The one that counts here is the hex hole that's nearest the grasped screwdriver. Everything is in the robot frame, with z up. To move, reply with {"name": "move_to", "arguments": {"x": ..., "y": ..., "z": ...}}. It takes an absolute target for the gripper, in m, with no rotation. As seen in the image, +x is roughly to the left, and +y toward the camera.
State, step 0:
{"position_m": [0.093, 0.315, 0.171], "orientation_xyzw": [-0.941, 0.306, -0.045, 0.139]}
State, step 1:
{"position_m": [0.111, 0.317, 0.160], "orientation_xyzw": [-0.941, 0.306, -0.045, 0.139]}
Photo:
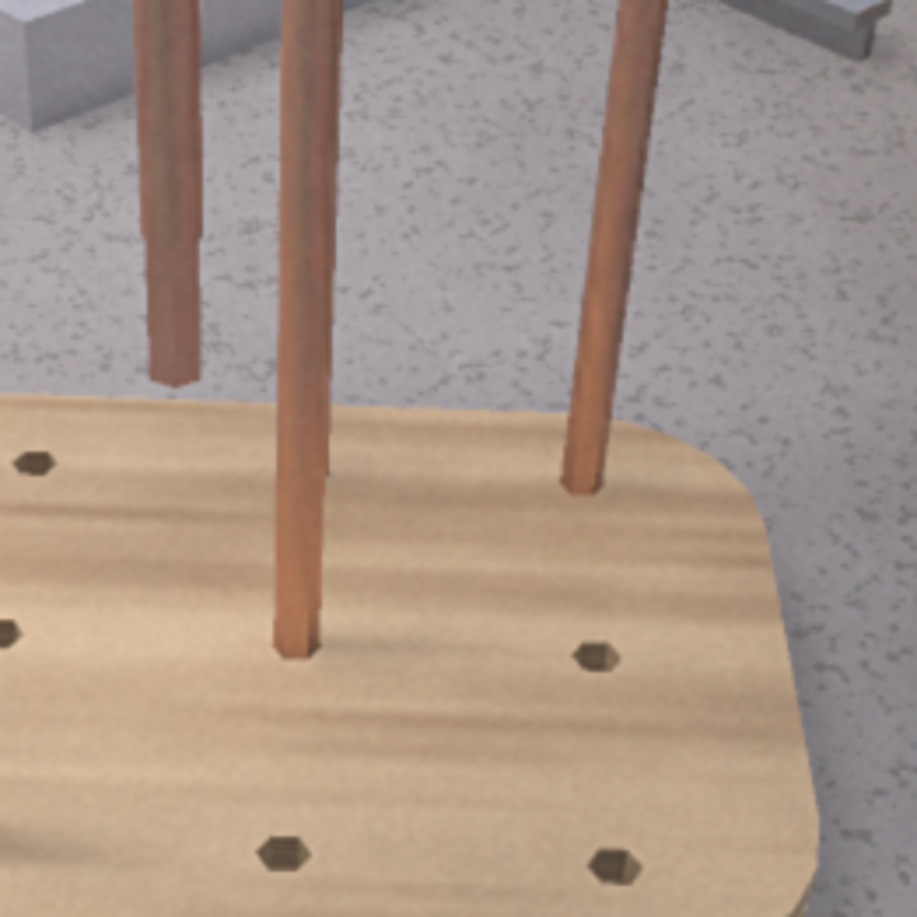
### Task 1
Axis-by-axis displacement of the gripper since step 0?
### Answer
[0.018, 0.002, -0.011]
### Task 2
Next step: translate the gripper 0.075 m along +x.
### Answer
{"name": "move_to", "arguments": {"x": 0.186, "y": 0.317, "z": 0.160}}
